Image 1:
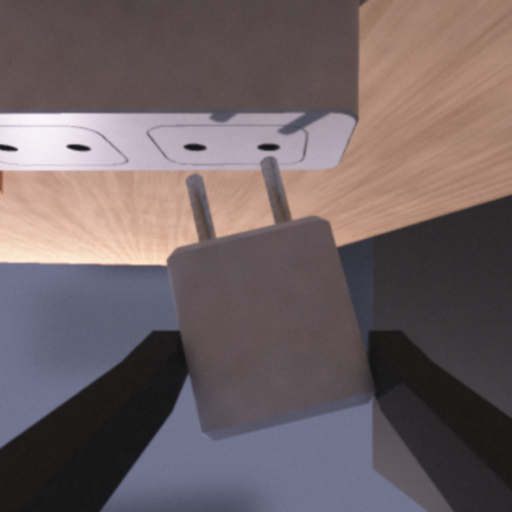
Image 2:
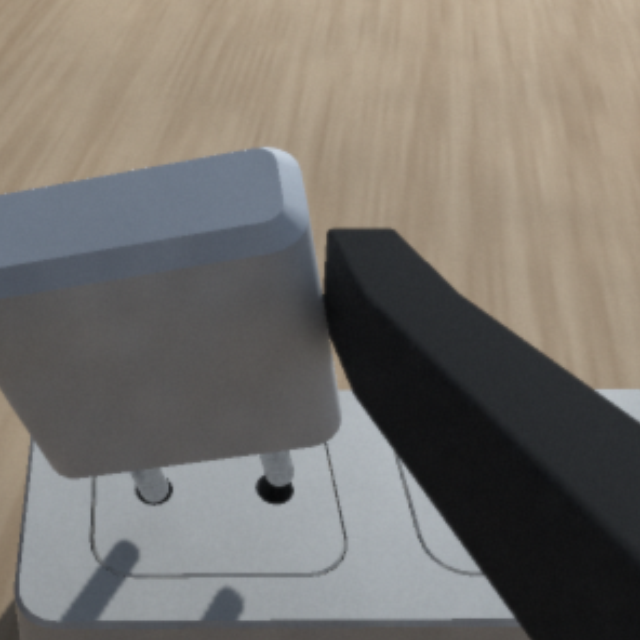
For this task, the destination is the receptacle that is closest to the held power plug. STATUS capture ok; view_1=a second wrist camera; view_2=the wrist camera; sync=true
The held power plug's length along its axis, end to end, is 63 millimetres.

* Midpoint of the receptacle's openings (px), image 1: (232, 147)
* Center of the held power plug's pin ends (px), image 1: (230, 168)
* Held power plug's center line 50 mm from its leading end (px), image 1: (277, 363)
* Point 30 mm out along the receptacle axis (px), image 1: (232, 264)
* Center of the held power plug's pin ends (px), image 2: (217, 482)
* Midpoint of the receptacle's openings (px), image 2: (214, 489)
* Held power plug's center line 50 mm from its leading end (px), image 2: (139, 286)
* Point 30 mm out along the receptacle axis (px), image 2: (223, 351)
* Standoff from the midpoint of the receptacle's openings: 6.4 mm
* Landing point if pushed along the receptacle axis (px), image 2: (215, 509)
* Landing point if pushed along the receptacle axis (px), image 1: (230, 142)
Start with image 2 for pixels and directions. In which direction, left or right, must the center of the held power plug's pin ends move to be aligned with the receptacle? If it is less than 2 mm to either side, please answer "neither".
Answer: neither
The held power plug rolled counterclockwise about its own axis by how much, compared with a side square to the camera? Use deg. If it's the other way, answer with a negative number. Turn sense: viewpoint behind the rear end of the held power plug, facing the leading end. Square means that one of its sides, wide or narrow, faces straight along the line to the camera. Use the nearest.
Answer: -16
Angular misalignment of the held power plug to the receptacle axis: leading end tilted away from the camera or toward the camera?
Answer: Away
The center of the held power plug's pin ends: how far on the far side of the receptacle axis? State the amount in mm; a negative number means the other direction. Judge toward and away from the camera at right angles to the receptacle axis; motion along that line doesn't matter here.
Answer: -3.7
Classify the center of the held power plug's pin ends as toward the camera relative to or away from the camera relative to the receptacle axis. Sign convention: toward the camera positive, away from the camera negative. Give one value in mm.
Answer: +3.7
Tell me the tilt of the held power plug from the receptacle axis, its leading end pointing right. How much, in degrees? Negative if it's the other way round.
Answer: +12
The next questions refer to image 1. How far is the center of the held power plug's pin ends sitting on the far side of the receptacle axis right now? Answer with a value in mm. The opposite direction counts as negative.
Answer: -3.7
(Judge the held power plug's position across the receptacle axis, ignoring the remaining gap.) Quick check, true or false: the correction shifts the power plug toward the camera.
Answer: False
